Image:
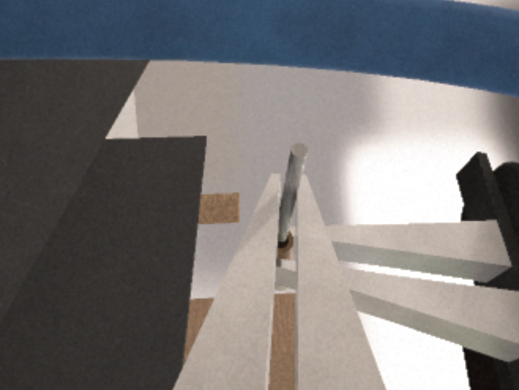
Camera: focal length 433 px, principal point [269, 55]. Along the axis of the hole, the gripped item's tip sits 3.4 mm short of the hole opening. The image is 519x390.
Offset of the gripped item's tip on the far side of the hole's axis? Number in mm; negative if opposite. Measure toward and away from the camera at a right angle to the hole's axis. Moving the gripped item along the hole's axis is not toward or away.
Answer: +0.2
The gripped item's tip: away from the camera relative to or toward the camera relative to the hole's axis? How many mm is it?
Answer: Away, 0.2 mm
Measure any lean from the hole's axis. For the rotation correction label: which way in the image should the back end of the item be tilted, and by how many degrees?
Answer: Left, 5°
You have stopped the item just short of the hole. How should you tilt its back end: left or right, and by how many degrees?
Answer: Left, 5°
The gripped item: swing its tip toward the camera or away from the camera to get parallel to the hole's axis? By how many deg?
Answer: 0°
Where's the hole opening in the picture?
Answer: [280, 240]
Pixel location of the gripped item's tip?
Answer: [280, 235]
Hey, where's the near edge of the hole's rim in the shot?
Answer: [280, 248]
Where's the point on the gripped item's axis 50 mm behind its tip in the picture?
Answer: [297, 159]
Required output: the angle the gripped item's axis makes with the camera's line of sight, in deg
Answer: 24°
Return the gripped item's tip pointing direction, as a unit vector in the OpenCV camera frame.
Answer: [-0.08, 0.72, 0.69]
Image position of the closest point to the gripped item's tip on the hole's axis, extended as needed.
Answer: [280, 236]
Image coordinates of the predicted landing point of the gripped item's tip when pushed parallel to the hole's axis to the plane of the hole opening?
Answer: [280, 239]
